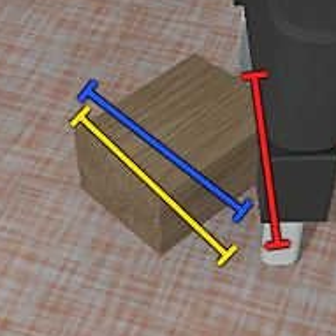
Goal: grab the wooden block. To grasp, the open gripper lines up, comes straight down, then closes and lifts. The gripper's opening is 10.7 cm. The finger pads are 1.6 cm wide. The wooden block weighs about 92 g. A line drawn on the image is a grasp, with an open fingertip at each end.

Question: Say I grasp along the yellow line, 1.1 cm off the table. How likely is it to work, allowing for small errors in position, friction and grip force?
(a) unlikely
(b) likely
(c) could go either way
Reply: b
